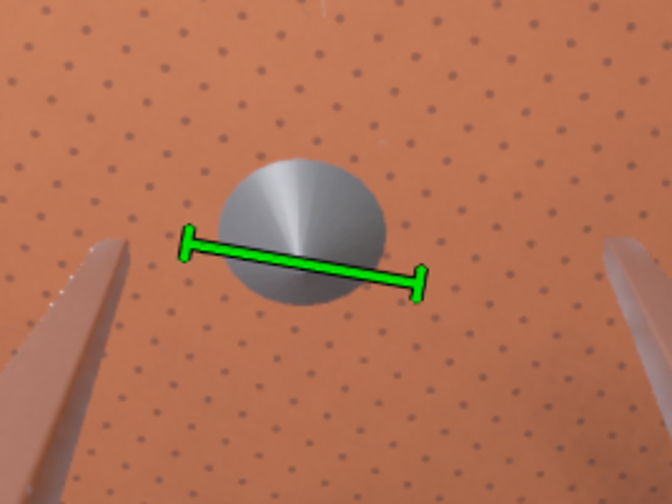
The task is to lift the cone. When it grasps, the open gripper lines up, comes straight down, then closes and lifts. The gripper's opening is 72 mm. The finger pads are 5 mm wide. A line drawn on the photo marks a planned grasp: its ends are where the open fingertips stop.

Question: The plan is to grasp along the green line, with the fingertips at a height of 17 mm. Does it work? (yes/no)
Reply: no
